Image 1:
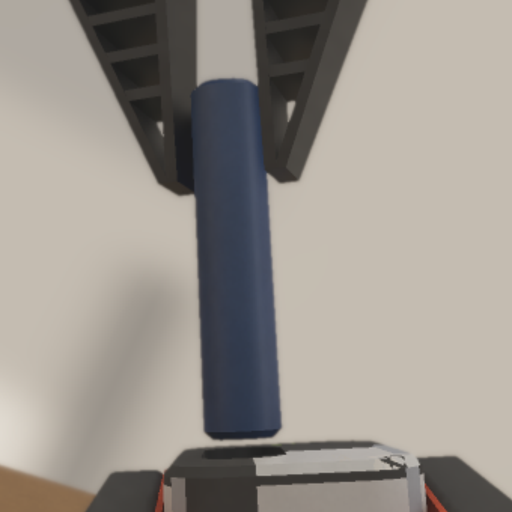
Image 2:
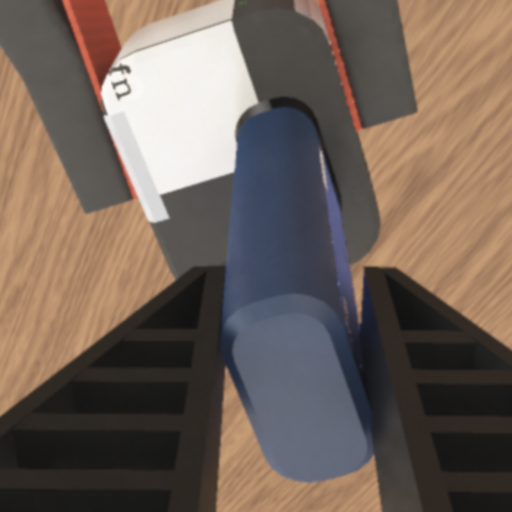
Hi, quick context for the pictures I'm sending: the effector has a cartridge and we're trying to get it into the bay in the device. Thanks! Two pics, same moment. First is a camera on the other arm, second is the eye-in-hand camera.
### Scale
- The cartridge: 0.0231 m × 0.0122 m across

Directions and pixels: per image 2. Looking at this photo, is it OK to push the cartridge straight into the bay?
Yes. It's lined up and straight, so slide it straight in.
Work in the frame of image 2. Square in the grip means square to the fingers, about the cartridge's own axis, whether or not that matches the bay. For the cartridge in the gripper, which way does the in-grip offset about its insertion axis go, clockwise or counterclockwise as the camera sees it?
counterclockwise
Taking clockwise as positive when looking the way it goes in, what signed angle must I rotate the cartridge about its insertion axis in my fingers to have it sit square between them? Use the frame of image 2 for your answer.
18°
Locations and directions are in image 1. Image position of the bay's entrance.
(242, 452)
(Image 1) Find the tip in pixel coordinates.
(242, 436)
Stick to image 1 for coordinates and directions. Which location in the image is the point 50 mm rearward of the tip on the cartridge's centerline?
(228, 142)
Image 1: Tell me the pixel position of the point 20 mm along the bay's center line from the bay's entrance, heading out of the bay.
(237, 328)
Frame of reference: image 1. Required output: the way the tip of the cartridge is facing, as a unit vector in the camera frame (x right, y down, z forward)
[0.05, 0.98, -0.21]
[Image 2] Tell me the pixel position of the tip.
(289, 176)
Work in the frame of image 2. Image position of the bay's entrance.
(289, 170)
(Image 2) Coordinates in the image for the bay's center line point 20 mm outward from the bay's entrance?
(292, 225)
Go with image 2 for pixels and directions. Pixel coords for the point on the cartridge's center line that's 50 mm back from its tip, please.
(299, 357)
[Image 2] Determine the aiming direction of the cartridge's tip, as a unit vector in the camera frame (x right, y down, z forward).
[0.00, -0.47, 0.88]
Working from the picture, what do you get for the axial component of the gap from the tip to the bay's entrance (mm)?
2.5 mm
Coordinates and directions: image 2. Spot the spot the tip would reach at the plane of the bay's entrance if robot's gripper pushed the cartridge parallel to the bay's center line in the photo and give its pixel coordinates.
(289, 170)
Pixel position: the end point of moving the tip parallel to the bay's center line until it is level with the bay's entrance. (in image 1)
(243, 452)
